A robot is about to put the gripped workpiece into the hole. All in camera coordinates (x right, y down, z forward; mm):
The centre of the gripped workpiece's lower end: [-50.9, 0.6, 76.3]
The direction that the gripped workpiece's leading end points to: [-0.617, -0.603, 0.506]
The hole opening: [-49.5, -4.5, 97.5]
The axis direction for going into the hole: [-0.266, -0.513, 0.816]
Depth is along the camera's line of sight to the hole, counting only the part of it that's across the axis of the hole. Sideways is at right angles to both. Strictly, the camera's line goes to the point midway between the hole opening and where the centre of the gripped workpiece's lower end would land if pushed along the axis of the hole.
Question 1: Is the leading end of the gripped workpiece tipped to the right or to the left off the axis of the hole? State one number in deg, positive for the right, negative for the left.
-28
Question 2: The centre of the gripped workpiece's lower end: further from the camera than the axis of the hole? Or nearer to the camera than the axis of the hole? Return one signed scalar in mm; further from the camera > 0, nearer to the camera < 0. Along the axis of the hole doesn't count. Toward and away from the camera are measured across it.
-2.2
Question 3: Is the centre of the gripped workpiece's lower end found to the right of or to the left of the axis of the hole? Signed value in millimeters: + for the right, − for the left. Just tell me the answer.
-9.5
